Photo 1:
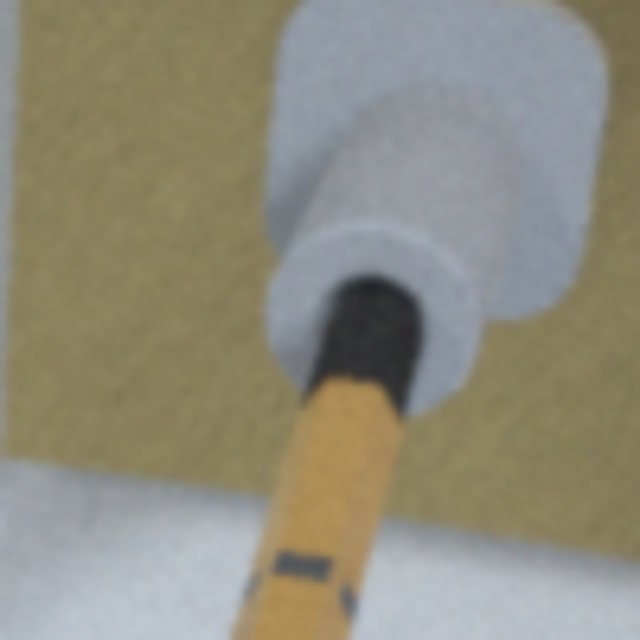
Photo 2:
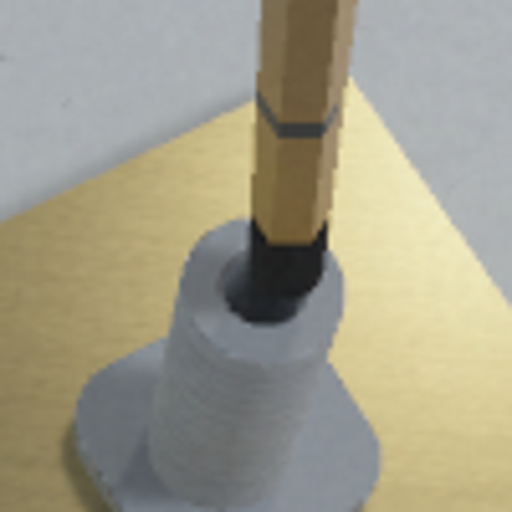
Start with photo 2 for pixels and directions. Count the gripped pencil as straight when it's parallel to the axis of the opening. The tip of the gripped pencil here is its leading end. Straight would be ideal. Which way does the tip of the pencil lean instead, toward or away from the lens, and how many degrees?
Away from the lens, 6°

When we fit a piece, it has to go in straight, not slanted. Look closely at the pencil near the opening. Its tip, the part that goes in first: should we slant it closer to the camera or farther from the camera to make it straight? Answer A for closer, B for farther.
A

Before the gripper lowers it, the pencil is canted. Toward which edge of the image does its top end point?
Left

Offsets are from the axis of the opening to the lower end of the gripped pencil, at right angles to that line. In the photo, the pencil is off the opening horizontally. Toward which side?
The right side

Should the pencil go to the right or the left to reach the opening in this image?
The left

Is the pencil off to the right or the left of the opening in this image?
The right
